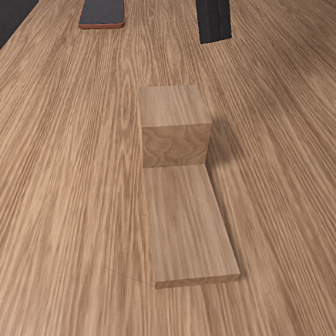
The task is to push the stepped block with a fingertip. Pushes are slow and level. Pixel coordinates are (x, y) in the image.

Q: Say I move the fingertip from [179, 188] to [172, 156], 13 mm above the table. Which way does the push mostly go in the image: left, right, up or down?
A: up

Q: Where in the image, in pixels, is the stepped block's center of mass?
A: [173, 150]

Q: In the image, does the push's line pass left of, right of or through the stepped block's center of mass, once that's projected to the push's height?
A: Through it

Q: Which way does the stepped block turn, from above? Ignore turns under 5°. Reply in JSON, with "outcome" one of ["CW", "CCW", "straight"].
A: {"outcome": "straight"}
